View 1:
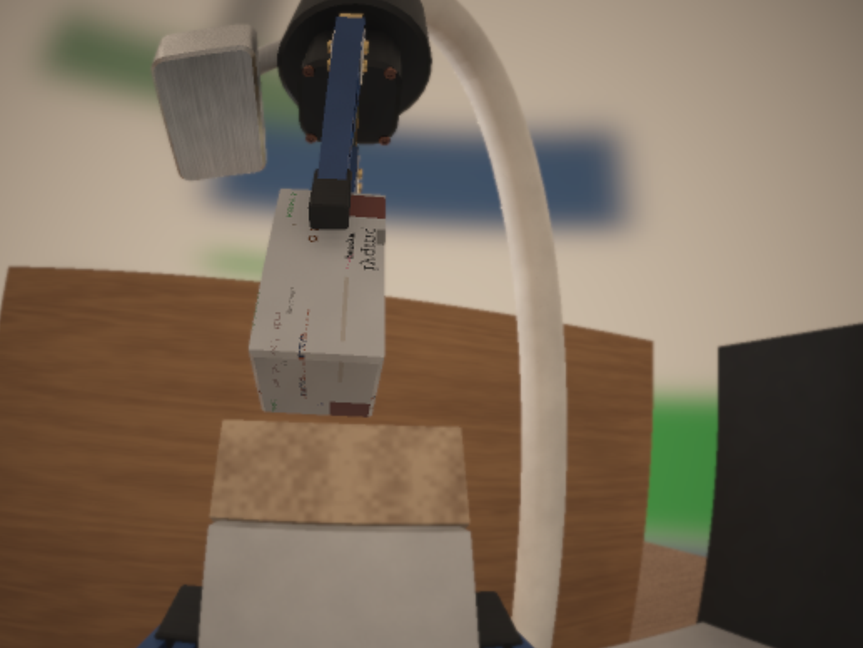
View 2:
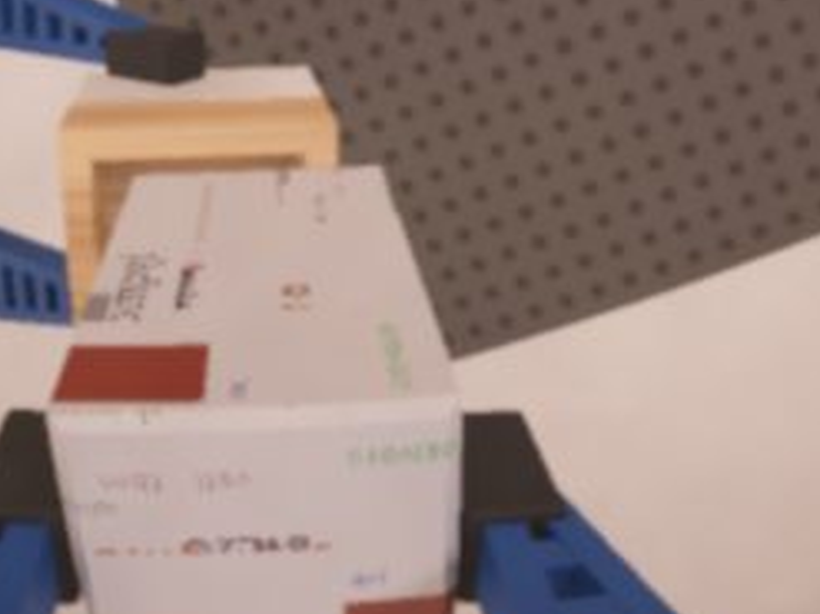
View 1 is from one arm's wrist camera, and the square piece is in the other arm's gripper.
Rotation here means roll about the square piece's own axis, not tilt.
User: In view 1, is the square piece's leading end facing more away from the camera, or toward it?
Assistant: toward
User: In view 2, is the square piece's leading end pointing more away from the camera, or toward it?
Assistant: away
